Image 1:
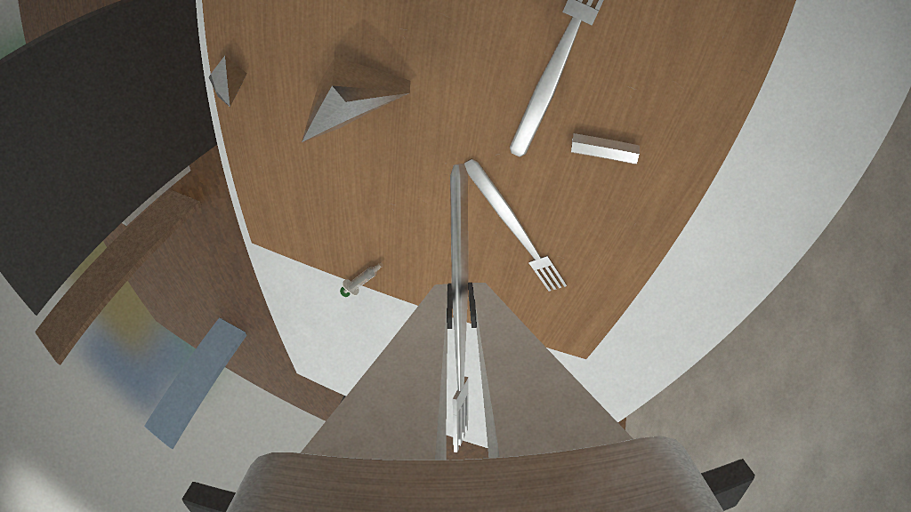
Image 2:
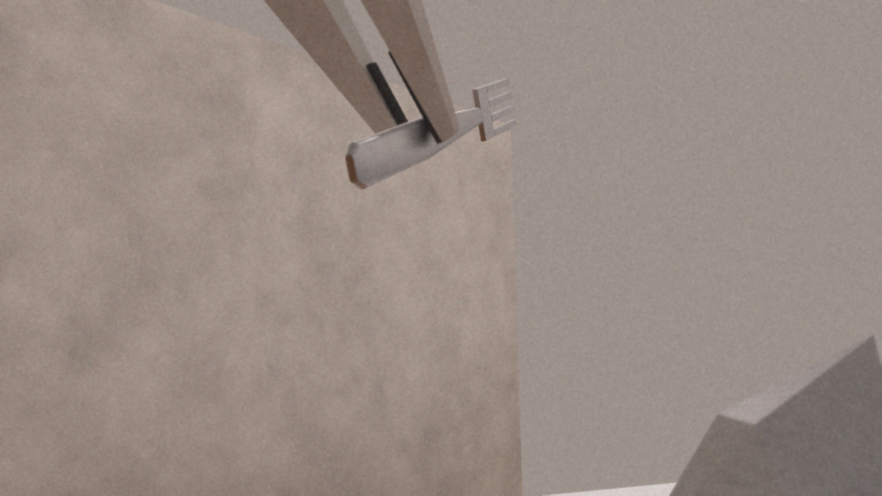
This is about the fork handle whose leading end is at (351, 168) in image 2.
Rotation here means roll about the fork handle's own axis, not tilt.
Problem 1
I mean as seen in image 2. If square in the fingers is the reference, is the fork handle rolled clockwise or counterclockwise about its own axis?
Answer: Clockwise
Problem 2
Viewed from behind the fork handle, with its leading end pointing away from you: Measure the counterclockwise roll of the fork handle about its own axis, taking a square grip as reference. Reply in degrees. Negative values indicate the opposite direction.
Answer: 19
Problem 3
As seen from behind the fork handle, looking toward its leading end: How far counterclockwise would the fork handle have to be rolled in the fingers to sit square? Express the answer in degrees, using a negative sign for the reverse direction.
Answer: -19
